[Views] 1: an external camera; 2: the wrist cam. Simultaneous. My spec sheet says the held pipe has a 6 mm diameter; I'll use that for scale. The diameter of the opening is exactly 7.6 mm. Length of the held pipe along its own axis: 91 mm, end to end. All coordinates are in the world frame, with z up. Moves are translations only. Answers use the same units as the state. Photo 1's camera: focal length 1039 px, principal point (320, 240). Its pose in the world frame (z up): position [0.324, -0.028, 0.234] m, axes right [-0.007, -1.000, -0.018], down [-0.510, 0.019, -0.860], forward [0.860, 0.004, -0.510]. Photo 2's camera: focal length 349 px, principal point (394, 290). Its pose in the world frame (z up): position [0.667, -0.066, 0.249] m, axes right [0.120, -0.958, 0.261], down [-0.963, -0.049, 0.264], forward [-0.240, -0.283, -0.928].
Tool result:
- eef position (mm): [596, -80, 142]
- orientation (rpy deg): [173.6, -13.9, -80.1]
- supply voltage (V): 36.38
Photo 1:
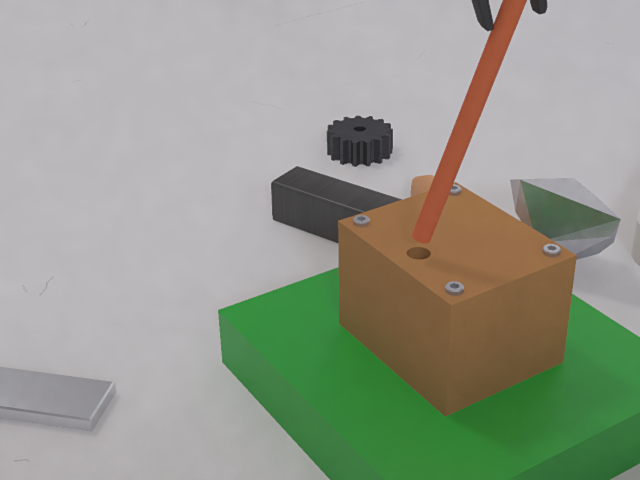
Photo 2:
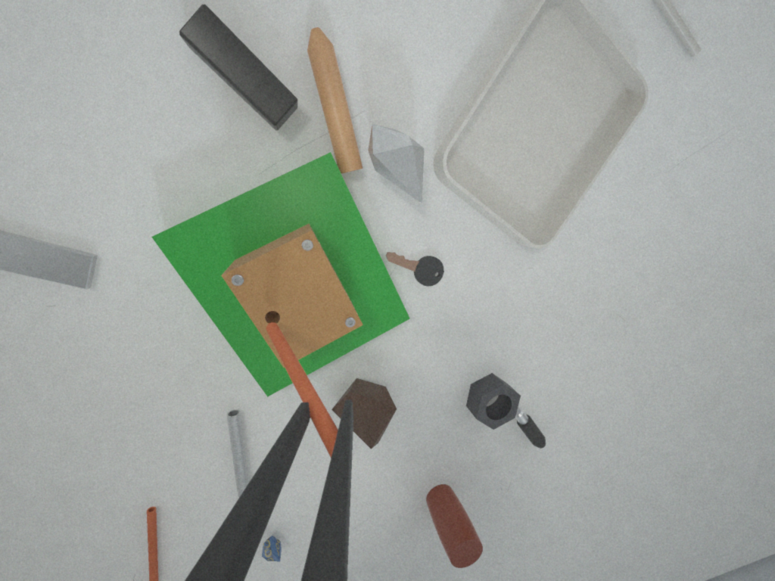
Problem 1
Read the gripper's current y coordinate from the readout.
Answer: -80
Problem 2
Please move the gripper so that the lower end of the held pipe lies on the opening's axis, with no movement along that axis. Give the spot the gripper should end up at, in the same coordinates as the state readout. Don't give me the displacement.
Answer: [599, -80, 142]
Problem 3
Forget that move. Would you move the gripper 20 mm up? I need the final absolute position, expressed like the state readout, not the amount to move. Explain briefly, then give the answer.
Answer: Now at [596, -80, 142]
Move by [0, 0, 20]
x: 596 + 0 = 596
y: -80 + 0 = -80
z: 142 + 20 = 162
Answer: [596, -80, 162]
